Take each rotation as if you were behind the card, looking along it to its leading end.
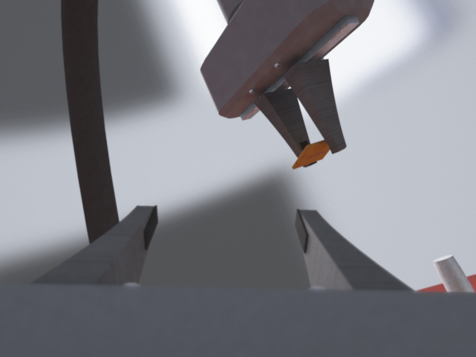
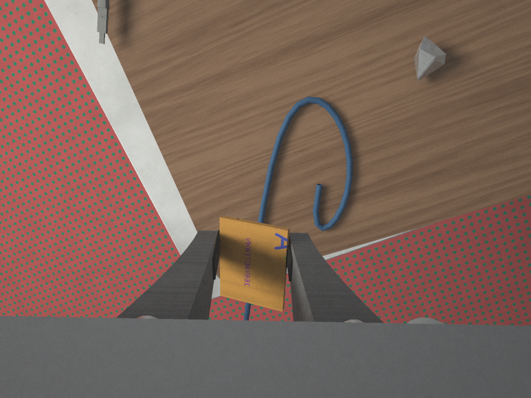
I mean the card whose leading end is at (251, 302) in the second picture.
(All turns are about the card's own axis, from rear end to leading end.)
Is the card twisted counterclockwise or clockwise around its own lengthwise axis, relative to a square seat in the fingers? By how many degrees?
clockwise, 20.3 deg
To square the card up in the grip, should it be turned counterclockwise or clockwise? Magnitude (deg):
counterclockwise, 20.3 deg
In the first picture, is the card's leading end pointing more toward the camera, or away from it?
toward
